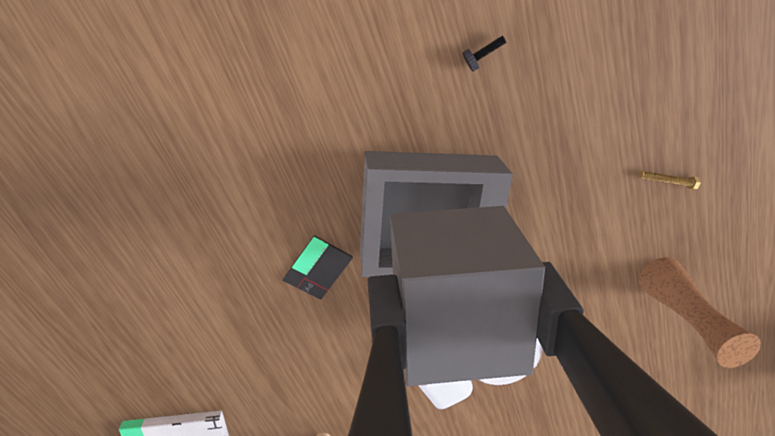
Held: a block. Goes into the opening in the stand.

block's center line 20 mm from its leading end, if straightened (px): [457, 287]
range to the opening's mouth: 23.2 cm
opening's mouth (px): [429, 227]
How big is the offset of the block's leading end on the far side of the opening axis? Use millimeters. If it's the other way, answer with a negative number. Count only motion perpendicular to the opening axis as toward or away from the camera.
-5.2
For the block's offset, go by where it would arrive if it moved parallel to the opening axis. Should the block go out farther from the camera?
Yes
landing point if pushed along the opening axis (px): [430, 216]
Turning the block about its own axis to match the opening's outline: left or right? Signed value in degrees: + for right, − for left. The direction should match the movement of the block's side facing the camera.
7
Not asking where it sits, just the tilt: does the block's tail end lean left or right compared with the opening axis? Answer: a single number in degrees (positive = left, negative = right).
1
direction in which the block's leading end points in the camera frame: [-0.08, -0.45, 0.89]
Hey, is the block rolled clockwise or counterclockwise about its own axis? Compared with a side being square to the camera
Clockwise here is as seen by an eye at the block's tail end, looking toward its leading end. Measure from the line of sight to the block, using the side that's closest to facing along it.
clockwise
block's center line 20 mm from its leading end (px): [456, 286]
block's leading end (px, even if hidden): [446, 258]
